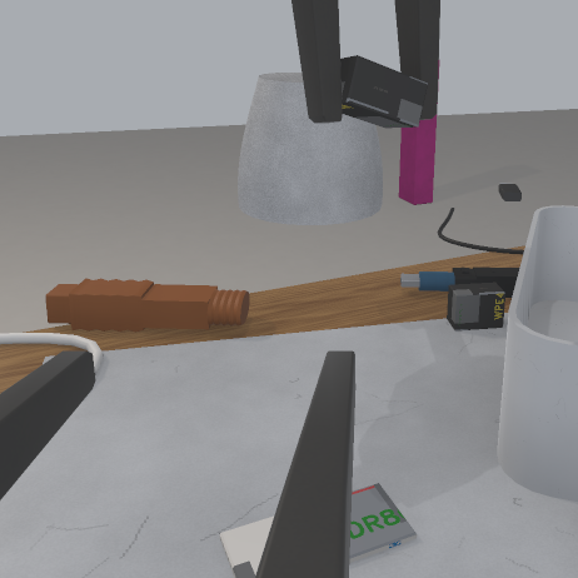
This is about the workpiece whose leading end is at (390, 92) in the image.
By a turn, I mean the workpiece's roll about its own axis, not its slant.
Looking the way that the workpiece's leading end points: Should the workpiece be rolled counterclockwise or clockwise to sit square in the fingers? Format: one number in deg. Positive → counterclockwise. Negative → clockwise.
-17
